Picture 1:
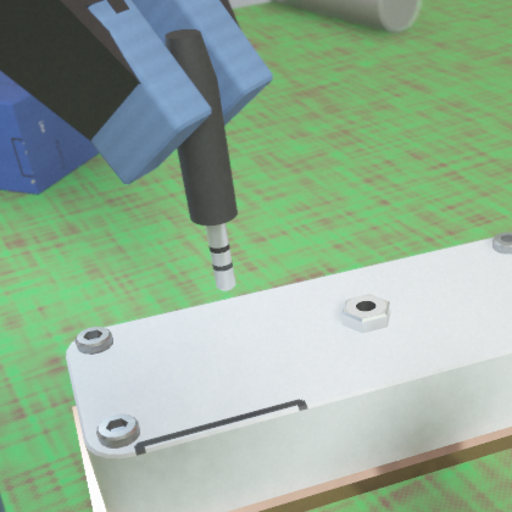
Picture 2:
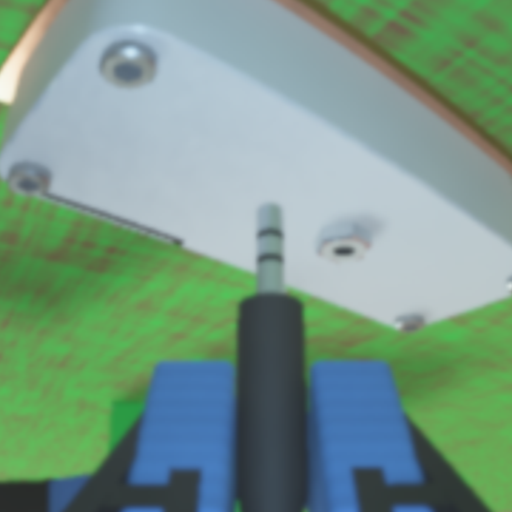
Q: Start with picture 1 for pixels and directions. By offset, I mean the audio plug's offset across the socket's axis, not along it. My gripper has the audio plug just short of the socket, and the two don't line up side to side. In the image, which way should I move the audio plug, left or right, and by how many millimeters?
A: Right, 24.7 mm
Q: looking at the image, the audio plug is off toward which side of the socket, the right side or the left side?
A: the left side
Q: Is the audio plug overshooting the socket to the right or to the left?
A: left
